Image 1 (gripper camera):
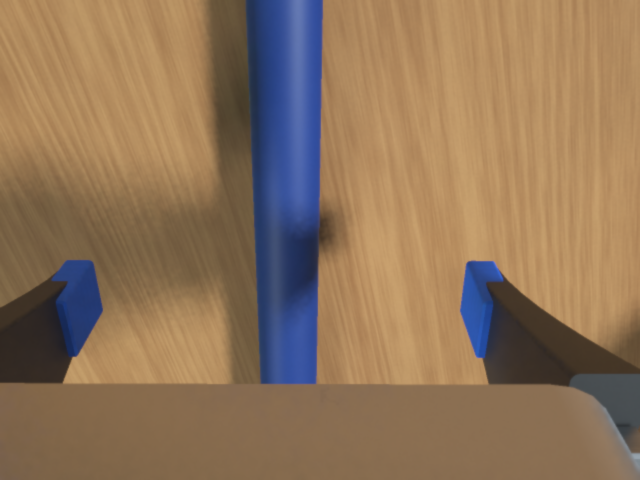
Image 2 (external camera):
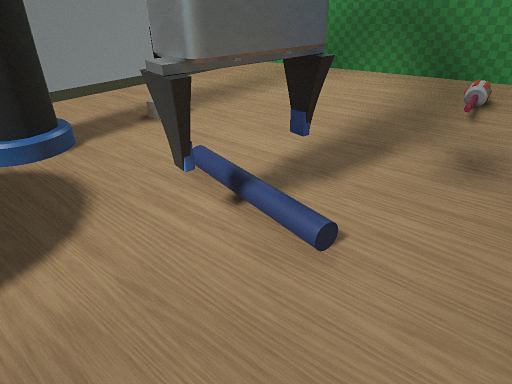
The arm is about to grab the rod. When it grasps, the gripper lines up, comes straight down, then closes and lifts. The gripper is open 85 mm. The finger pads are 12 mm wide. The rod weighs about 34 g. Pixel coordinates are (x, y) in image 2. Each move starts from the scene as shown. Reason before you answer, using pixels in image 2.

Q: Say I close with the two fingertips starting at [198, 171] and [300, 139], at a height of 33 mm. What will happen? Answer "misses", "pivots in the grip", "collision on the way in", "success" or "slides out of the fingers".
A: Way in: clear.
Between the pads: nothing. They close 15 mm short of it.
Answer: misses

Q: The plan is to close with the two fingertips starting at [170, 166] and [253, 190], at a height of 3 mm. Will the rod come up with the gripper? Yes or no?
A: Way in: a finger hits the rod at [248, 175].
Answer: No

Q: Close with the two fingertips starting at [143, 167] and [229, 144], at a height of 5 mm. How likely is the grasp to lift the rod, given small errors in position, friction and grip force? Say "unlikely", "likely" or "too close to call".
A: Way in: clear.
Between the pads: nothing. They close 9 mm to the side of it.
Answer: unlikely

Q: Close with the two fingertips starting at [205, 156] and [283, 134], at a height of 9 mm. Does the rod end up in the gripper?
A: Way in: a finger hits the rod at [204, 149].
Answer: No
